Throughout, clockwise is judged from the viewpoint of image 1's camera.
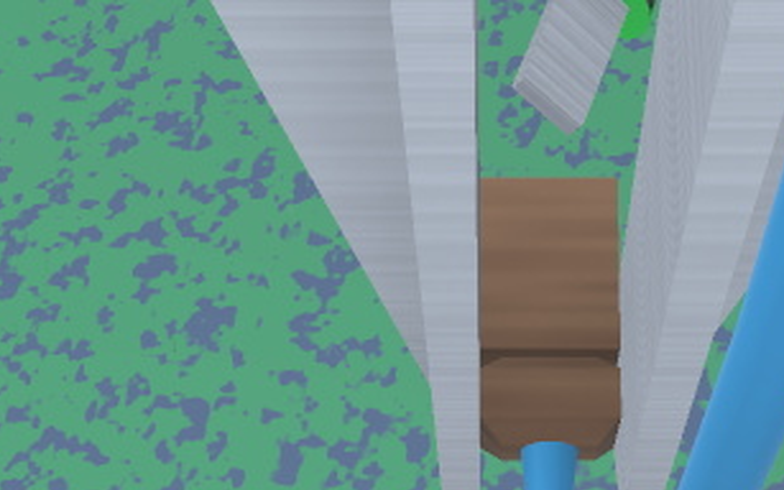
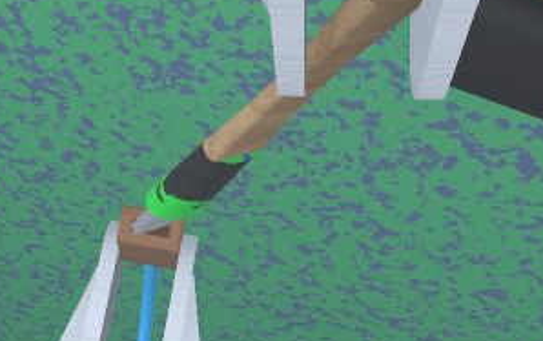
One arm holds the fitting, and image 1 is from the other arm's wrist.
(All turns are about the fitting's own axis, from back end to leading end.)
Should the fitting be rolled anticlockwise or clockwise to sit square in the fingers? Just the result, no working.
Anticlockwise

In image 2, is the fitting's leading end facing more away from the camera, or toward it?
Away

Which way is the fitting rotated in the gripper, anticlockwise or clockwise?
Clockwise
